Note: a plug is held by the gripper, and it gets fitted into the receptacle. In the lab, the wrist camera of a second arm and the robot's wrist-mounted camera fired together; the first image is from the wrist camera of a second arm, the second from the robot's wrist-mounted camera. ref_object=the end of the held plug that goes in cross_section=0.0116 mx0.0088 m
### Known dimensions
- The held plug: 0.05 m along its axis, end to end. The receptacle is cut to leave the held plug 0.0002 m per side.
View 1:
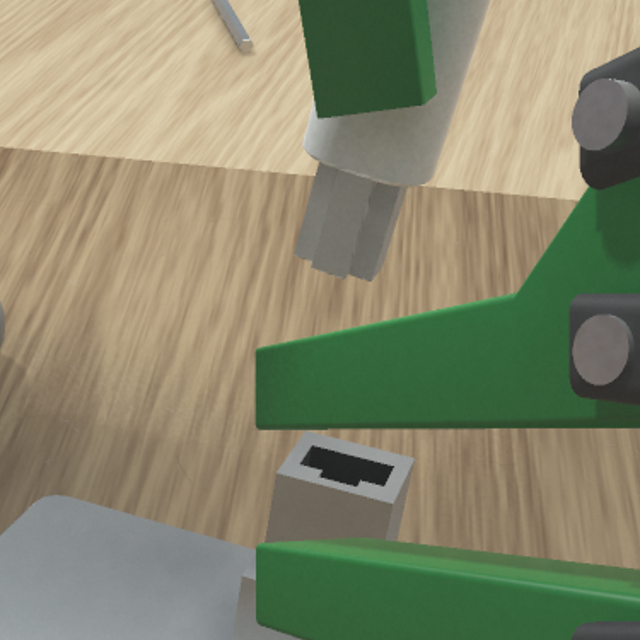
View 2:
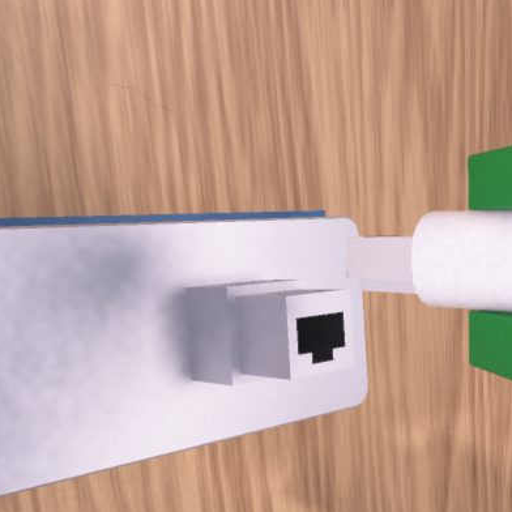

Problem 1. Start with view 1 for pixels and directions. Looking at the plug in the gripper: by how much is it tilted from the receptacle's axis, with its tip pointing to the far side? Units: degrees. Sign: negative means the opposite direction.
4

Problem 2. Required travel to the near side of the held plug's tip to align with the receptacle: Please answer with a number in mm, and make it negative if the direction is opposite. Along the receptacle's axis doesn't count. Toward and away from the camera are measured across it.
15.9

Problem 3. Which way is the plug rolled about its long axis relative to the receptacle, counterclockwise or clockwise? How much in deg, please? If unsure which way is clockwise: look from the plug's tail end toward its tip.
clockwise, 1 deg

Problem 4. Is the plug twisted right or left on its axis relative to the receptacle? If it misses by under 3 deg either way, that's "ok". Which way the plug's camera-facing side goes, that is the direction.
ok
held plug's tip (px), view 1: (338, 262)
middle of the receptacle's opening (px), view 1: (347, 465)
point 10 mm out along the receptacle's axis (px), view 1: (359, 399)
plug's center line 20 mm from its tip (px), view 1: (377, 127)
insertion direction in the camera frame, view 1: [-0.10, 0.90, 0.43]
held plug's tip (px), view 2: (368, 256)
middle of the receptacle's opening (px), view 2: (321, 332)
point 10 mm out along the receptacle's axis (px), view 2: (356, 334)
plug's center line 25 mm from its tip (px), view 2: (499, 259)
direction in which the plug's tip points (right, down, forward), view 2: [-0.79, 0.00, 0.61]
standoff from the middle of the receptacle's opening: 23.7 mm
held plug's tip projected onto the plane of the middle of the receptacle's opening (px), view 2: (279, 260)
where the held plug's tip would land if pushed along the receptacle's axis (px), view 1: (311, 412)

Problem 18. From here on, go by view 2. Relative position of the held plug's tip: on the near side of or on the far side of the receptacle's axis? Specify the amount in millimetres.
near side, 10.3 mm

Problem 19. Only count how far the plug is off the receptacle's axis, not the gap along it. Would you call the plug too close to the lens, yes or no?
Yes
